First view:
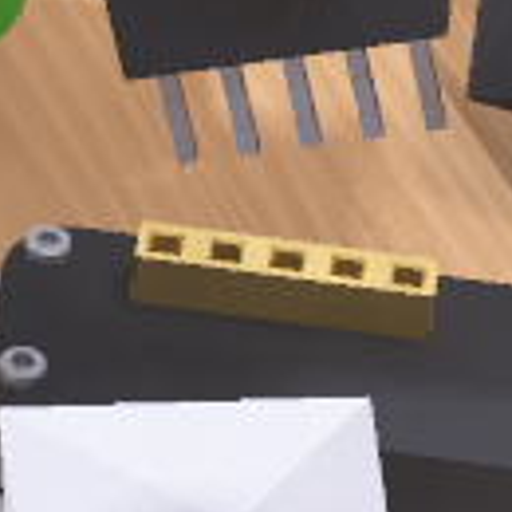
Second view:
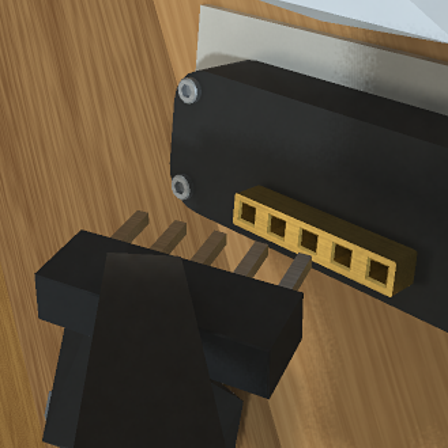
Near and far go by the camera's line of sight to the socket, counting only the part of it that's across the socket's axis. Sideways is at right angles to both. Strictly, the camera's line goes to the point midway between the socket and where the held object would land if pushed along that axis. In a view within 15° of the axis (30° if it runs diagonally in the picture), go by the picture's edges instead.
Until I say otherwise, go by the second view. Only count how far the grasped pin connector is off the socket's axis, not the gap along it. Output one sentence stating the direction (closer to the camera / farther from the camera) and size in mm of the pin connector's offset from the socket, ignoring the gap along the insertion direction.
The pin connector is 3.9 mm closer to the camera.
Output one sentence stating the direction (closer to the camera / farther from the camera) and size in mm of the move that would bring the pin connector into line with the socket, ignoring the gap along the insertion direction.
Move it 3.9 mm farther from the camera.
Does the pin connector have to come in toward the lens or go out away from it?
out
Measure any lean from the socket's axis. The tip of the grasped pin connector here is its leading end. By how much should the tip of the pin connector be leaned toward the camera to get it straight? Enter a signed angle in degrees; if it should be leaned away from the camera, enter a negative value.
9°
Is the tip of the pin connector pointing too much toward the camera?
No
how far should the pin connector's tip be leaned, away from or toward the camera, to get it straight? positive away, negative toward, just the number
-9°
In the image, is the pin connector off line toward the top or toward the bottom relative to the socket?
Toward the top
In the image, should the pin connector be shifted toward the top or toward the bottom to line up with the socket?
Toward the bottom
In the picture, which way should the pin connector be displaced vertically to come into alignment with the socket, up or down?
Down
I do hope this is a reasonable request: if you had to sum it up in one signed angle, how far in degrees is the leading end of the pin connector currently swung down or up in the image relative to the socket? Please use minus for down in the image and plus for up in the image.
+18°
